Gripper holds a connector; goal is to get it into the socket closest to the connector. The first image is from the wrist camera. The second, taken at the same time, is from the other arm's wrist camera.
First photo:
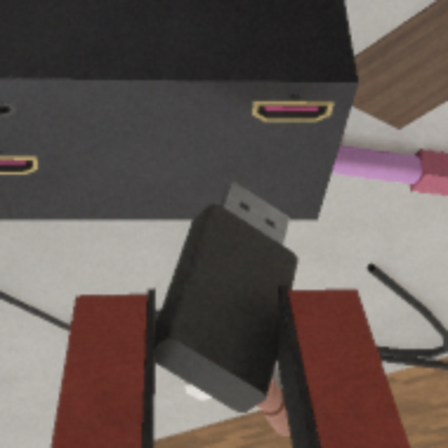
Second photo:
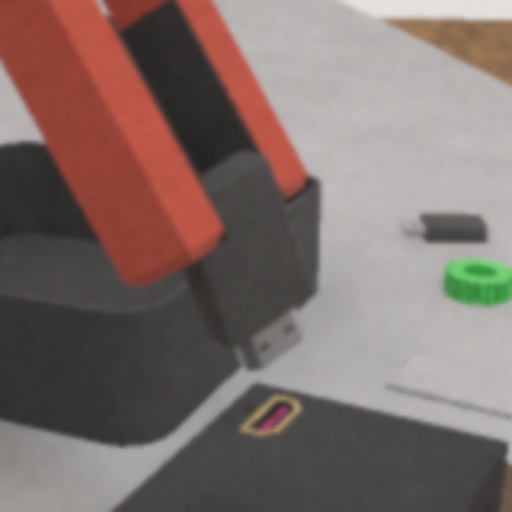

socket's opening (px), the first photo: (292, 111)
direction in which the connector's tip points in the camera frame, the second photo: [0.28, 0.72, 0.64]
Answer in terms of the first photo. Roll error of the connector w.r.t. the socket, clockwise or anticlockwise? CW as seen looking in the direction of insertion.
clockwise
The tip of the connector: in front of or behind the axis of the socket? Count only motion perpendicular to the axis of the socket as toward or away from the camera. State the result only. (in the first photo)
behind
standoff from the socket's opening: 0.0192 m
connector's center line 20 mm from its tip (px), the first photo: (232, 285)
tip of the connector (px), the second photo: (276, 351)
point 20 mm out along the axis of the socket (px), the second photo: (275, 327)
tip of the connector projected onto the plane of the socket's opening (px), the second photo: (274, 438)
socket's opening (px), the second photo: (273, 416)
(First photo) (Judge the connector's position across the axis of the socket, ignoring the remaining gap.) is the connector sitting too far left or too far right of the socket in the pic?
too far left
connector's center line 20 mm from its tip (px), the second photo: (244, 267)
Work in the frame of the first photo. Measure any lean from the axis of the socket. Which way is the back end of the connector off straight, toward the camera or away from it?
Toward the camera, by 14°.
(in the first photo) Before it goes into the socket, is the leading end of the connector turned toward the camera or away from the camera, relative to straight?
away
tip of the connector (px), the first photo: (255, 203)
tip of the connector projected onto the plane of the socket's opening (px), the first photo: (250, 123)
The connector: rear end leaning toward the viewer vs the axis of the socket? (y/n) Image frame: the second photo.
yes
